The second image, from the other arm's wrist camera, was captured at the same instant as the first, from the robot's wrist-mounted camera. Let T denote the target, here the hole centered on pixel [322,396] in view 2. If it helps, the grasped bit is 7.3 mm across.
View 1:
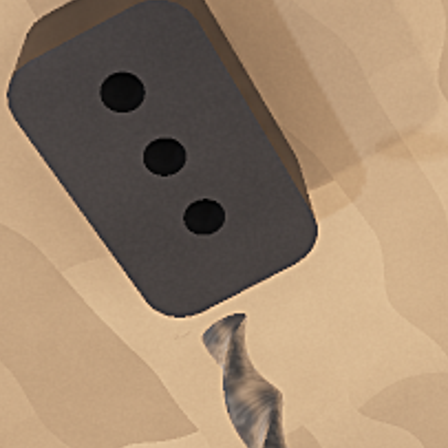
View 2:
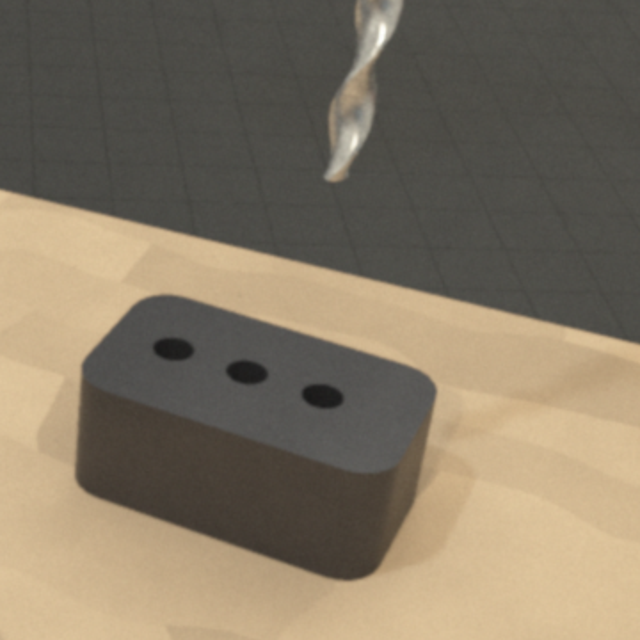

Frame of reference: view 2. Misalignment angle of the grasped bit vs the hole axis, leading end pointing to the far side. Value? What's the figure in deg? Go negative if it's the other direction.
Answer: -8.4

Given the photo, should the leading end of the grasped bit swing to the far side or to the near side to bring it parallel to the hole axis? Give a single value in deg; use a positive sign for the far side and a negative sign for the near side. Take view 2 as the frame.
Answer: 8.4

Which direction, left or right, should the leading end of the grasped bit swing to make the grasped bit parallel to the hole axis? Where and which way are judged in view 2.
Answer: right

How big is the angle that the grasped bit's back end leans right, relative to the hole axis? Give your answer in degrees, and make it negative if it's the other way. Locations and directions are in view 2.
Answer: 5.1

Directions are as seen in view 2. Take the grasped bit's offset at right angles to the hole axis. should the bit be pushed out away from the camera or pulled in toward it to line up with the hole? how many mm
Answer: pulled in toward the camera, 4.8 mm

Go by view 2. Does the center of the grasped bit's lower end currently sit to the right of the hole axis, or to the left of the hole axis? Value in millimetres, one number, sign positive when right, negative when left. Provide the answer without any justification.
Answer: -3.6
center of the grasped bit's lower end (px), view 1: (224, 327)
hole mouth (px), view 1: (204, 217)
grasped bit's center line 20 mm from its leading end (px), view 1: (261, 418)
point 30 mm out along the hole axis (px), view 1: (213, 315)
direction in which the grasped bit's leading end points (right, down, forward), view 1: [-0.31, -0.32, 0.89]
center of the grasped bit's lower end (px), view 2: (336, 175)
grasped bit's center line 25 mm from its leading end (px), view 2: (372, 30)
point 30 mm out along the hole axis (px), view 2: (346, 251)
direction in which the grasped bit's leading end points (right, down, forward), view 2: [-0.19, 0.87, 0.45]
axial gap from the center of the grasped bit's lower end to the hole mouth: 41.3 mm
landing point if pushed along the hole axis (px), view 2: (304, 378)
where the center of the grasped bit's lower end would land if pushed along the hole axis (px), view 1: (209, 188)
